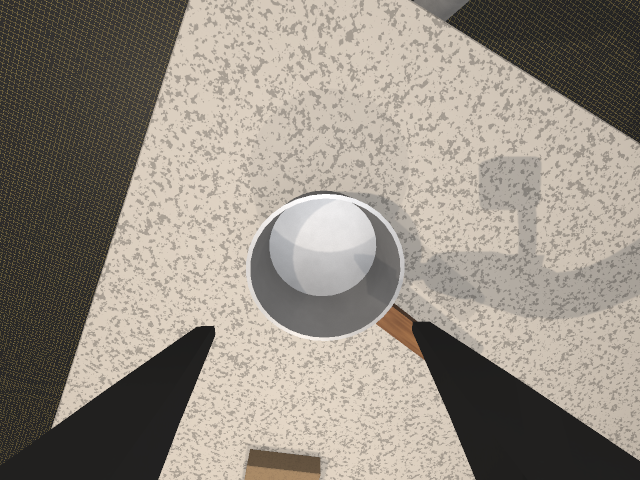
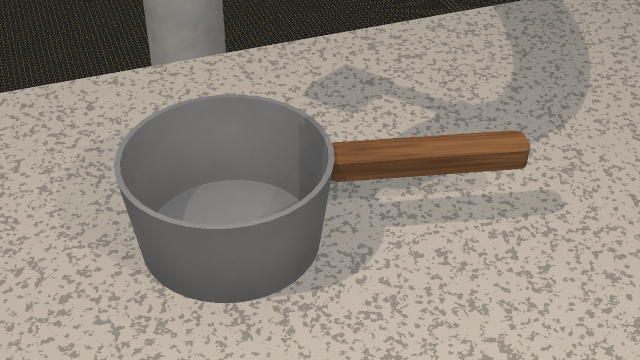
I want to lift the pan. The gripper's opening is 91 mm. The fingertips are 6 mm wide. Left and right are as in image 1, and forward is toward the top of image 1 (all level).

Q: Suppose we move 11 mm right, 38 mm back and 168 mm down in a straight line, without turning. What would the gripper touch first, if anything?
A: The pan
